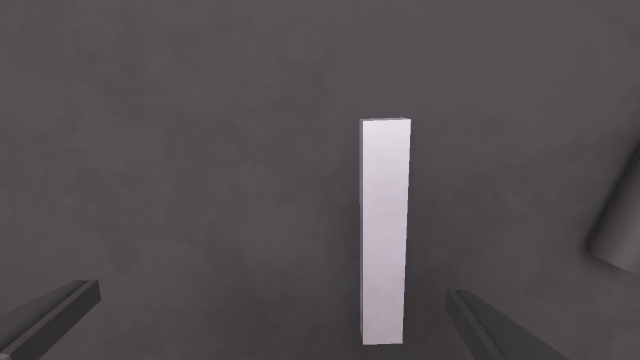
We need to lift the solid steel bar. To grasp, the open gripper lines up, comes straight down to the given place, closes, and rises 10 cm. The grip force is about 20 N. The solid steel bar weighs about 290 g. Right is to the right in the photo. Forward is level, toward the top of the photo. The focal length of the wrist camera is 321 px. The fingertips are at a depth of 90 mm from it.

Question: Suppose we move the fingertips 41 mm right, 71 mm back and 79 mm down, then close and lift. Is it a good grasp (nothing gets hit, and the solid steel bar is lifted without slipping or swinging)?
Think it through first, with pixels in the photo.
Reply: Open fingertips: [284, 317] and [451, 321]
Their height above the table: 9 mm
Way in: clear.
The fingers overlap it by 4 mm from their tips.
Width at the pads: 22 mm
Once gripped, the pads press on it head-on.
Weight: about 290 g
Center of mass: [382, 237], 50 mm horizontally from the middle of where it's gripped
The pads can hold that.
Answer: Yes

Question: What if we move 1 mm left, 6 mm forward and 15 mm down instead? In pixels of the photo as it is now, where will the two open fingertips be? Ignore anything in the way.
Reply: [124, 246] and [425, 255]

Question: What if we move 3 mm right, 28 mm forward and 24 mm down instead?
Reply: [141, 169] and [434, 179]

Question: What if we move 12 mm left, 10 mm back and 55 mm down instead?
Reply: [156, 238] and [369, 244]

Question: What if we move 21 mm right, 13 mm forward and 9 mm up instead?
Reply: [156, 264] and [550, 275]
